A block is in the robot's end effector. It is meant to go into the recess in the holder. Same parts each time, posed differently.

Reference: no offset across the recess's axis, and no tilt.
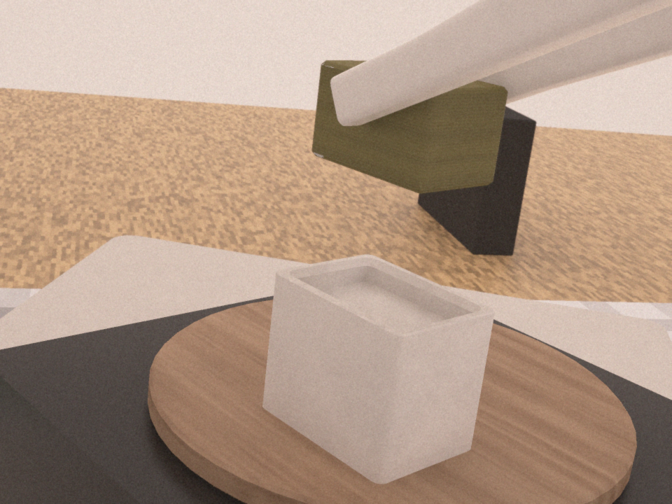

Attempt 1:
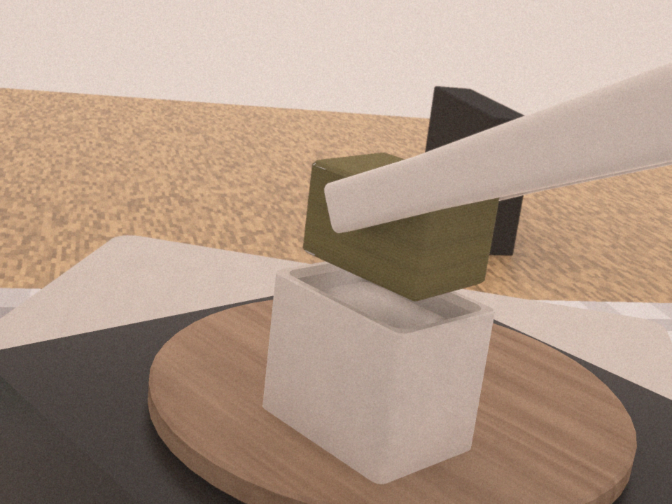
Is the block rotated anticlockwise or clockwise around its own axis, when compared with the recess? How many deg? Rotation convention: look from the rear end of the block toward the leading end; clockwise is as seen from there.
2.8° anticlockwise
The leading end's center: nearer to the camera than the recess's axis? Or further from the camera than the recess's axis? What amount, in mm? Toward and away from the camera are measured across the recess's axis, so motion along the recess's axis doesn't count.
6.5 mm nearer
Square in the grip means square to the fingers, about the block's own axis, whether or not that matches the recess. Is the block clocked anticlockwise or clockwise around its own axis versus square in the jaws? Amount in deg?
0.0°
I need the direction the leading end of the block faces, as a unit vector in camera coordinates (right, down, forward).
[-0.12, 0.94, 0.32]

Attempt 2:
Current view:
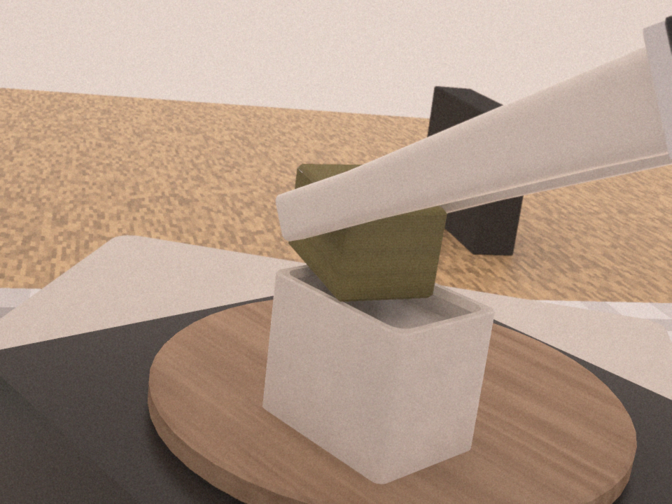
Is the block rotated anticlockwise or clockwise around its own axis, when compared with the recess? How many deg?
20.0° clockwise
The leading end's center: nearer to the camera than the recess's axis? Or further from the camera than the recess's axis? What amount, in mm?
8.0 mm further
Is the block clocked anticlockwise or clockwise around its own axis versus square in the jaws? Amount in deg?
20.0° clockwise
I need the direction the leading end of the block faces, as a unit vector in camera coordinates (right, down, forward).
[-0.12, 0.93, 0.35]

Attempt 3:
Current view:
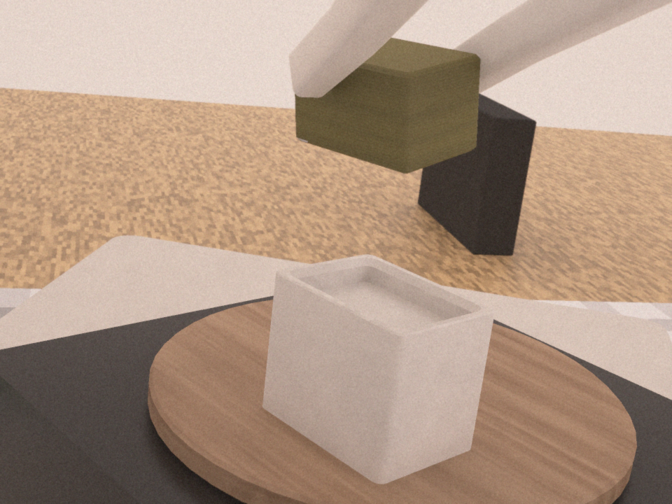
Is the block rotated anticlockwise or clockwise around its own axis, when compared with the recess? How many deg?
2.8° anticlockwise
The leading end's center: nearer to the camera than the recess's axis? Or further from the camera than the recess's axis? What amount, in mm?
5.7 mm further
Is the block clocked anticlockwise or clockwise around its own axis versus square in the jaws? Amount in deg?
19.5° anticlockwise
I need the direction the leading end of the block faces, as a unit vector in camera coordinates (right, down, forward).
[0.01, 0.91, 0.41]

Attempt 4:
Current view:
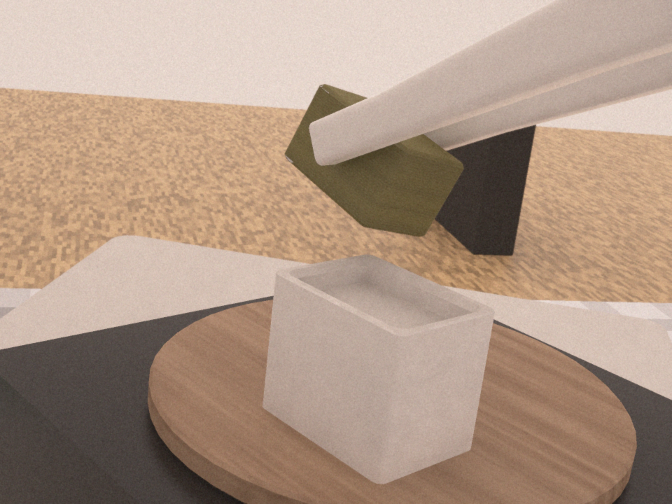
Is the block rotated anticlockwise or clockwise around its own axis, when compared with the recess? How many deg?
0.0°
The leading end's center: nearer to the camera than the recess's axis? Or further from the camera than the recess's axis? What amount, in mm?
27.0 mm further
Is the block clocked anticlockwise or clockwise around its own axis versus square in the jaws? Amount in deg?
2.0° clockwise
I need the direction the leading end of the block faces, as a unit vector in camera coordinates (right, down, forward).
[-0.46, 0.83, 0.31]

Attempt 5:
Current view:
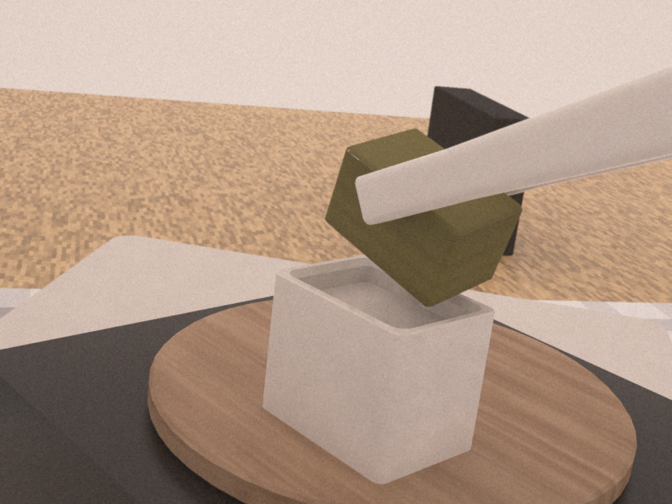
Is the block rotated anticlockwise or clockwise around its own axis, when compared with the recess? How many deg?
4.9° anticlockwise
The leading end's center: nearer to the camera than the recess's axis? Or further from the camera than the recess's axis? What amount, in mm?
5.5 mm further
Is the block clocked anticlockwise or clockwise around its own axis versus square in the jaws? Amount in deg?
1.2° anticlockwise
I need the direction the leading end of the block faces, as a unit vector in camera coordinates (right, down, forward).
[-0.25, 0.78, 0.58]

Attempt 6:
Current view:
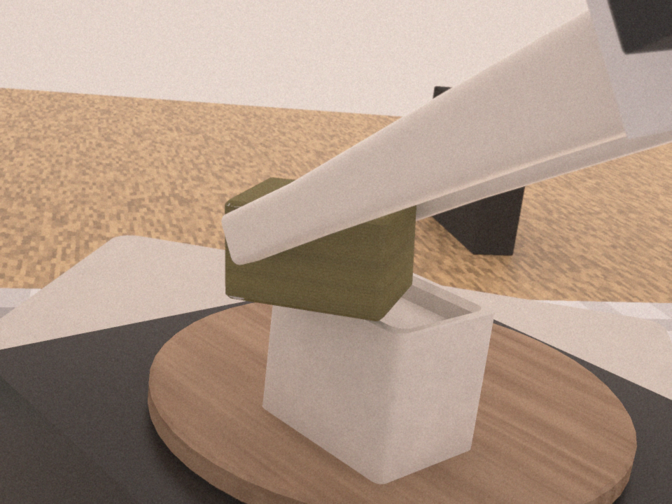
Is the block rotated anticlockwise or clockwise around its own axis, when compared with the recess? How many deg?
28.5° anticlockwise
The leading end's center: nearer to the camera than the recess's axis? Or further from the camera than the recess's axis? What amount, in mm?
15.3 mm nearer
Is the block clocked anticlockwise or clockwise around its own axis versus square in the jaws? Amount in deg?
28.5° anticlockwise
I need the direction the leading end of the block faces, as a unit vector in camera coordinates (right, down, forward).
[-0.03, 0.95, 0.31]

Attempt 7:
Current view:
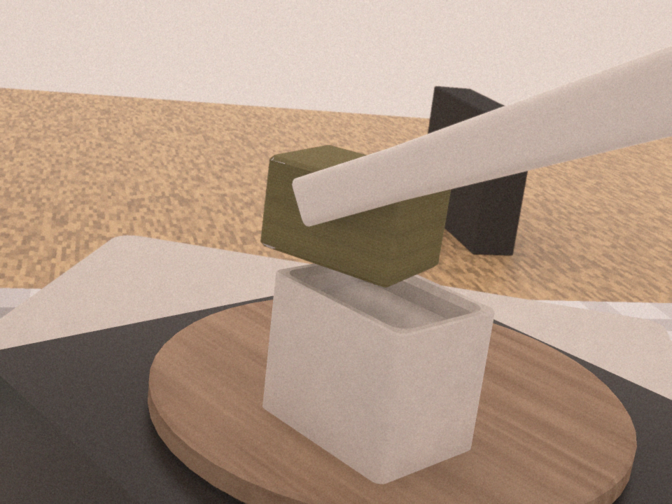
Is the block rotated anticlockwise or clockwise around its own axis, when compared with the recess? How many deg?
14.7° anticlockwise
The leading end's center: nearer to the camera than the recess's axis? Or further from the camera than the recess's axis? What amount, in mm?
0.8 mm further
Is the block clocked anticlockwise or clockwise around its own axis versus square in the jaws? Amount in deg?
0.0°
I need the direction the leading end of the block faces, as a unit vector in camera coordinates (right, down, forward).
[-0.13, 0.94, 0.31]
